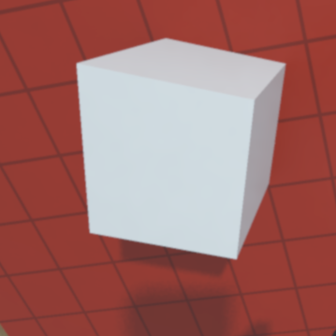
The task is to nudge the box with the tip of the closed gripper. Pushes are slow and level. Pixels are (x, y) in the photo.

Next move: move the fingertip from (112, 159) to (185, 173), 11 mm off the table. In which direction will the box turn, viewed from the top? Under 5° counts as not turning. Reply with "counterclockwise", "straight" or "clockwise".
counterclockwise
